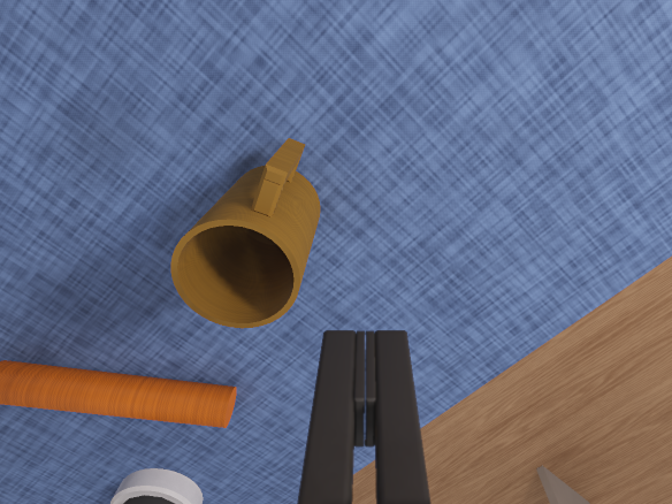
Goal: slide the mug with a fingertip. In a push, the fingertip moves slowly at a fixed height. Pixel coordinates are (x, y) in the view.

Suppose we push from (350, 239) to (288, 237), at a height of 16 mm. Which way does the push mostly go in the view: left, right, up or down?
left

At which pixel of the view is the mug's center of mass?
(264, 224)

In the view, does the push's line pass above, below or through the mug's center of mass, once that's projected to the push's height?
Below it

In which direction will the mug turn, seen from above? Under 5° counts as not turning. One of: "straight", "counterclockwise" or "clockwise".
clockwise
